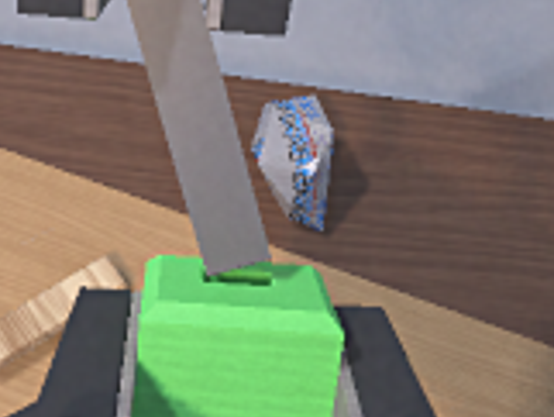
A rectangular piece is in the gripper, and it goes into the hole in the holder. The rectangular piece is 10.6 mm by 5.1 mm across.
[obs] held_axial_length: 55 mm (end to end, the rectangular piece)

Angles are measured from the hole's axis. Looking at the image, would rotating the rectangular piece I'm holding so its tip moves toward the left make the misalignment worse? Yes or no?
No
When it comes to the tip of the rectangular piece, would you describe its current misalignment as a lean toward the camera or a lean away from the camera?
Toward
